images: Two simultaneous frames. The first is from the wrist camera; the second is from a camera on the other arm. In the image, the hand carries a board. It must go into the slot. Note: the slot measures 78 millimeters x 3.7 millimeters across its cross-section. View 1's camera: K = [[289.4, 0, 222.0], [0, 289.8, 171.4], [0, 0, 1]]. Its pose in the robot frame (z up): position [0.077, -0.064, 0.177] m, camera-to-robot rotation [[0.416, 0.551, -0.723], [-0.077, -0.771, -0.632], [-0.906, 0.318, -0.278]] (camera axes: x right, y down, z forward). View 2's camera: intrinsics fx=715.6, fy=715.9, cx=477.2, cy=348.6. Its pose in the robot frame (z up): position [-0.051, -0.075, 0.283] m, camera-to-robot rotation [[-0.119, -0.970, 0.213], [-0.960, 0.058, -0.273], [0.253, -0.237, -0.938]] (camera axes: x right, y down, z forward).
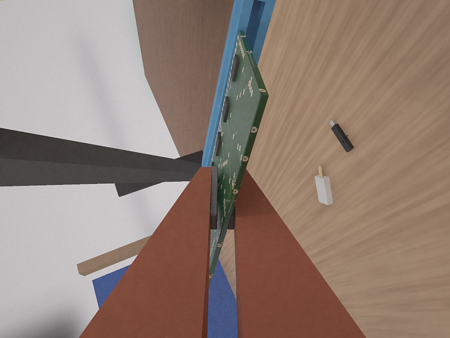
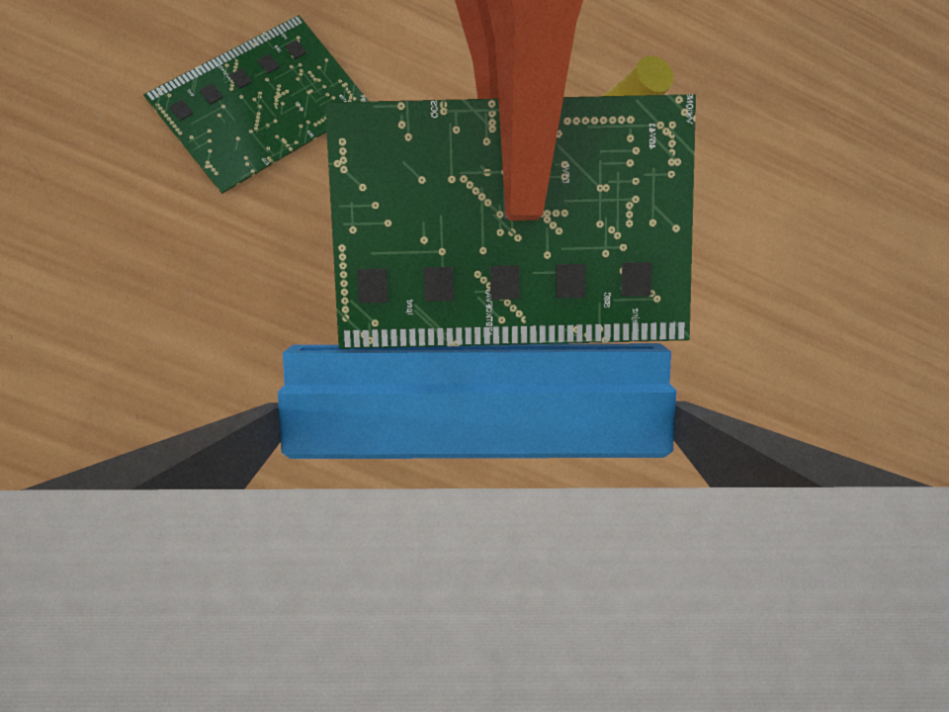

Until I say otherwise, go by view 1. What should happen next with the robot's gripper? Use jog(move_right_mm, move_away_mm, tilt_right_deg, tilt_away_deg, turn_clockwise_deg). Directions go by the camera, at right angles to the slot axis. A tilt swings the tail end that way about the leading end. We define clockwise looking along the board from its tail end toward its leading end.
jog(5.0, -7.2, -2, 1, 1)
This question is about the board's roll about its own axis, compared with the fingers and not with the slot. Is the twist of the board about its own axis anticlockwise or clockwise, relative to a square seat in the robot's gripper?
Clockwise
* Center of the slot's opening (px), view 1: (231, 112)
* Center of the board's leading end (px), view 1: (219, 130)
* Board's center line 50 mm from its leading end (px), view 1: (225, 224)
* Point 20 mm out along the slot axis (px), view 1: (233, 140)
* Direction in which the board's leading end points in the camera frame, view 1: [-0.04, -0.62, 0.78]
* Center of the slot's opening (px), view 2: (476, 348)
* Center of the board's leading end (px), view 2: (514, 344)
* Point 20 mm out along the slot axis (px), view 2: (476, 257)
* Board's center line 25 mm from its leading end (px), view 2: (512, 227)
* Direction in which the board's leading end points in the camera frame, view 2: [0.02, 0.99, 0.16]
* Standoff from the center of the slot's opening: 1 mm
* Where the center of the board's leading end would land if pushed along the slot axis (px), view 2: (514, 350)
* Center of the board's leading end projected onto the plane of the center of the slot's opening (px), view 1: (219, 128)
